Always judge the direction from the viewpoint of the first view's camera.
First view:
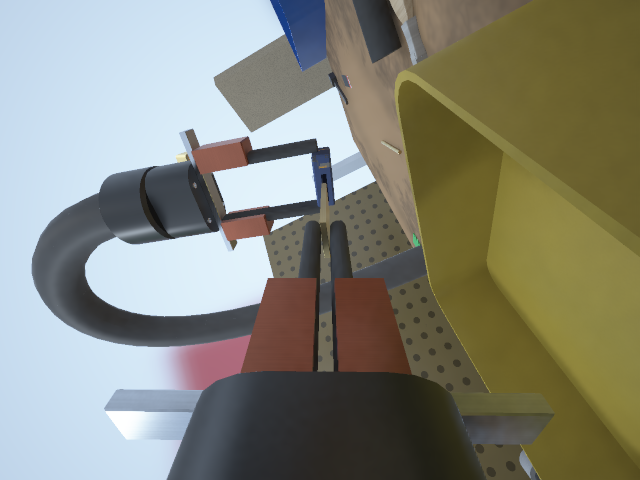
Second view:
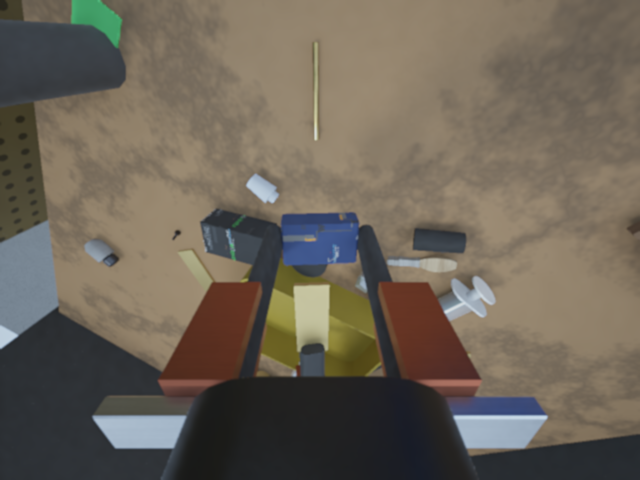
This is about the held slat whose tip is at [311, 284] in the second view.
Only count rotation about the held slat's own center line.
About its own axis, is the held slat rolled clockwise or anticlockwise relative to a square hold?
Anticlockwise
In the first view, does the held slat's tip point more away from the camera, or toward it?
Away
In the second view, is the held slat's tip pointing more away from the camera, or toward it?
Toward
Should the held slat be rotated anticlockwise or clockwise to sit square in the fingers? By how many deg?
6.3° clockwise
